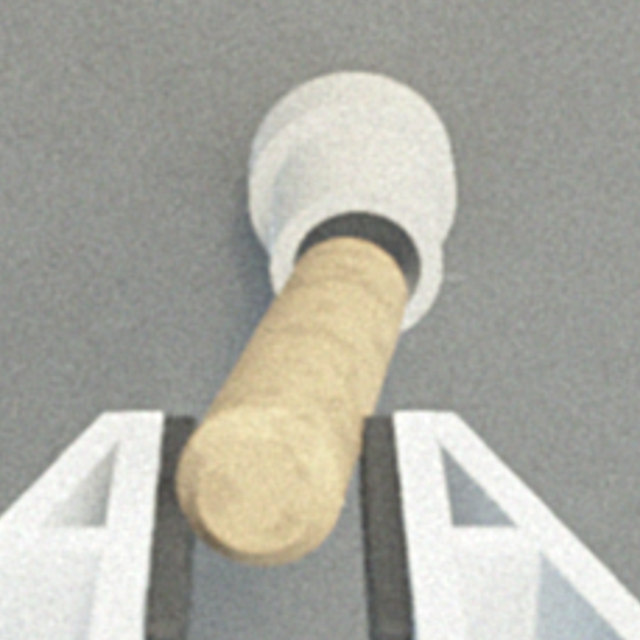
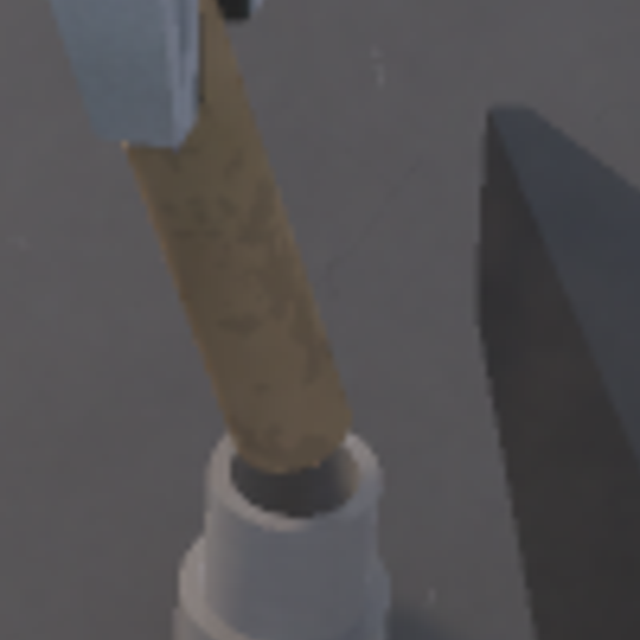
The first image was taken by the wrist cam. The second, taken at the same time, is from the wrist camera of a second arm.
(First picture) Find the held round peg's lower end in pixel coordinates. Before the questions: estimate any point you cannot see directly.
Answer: (347, 295)
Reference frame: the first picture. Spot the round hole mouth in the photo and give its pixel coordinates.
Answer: (356, 269)
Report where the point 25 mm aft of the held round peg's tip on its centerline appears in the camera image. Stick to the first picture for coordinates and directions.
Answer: (314, 367)
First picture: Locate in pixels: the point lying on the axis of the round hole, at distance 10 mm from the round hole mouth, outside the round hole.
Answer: (360, 327)
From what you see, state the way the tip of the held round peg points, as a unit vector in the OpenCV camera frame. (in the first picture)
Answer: [0.13, -0.29, 0.95]
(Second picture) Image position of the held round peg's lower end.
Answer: (296, 439)
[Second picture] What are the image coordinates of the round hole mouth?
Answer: (295, 472)
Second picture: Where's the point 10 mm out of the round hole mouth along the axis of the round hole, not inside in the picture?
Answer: (303, 382)
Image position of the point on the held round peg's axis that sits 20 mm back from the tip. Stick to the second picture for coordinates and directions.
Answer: (234, 262)
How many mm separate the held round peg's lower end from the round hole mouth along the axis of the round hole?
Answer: 4 mm
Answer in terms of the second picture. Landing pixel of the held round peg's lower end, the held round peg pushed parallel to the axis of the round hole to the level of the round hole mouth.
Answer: (293, 479)
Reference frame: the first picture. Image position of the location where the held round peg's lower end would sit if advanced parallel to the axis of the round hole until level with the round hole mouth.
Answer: (346, 269)
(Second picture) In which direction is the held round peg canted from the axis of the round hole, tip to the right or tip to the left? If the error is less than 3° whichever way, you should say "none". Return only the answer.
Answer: right
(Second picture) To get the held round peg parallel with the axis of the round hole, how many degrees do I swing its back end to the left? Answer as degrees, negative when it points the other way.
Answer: -18
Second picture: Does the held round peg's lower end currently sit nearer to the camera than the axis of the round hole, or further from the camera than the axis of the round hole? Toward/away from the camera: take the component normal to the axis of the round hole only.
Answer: nearer
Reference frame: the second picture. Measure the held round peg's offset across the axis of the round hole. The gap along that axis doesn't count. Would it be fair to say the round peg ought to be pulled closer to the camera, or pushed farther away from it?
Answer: pushed
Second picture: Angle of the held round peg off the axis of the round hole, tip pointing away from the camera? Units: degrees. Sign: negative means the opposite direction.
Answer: 4
